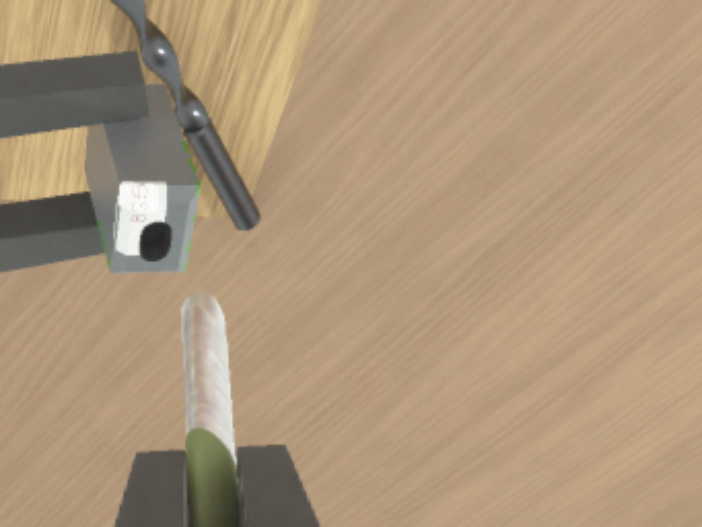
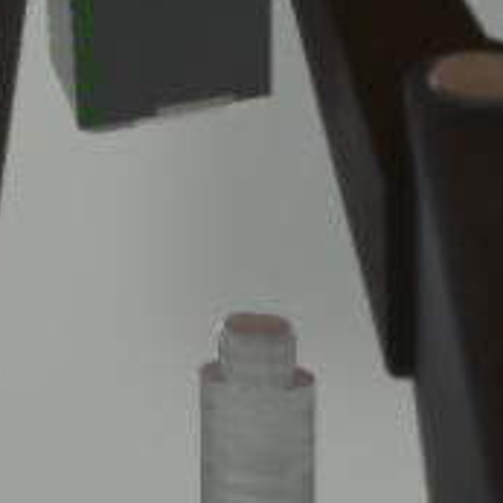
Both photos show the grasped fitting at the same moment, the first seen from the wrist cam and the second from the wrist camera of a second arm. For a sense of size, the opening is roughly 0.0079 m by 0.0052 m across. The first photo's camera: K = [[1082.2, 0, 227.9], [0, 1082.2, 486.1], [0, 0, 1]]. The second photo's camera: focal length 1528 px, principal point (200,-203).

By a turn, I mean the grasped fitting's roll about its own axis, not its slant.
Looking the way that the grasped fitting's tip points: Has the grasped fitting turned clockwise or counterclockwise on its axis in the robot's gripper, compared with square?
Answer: counterclockwise
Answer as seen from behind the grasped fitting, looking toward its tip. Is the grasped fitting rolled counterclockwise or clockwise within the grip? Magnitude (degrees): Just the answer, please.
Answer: counterclockwise, 15.9°
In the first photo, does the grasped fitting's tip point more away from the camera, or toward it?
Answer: away
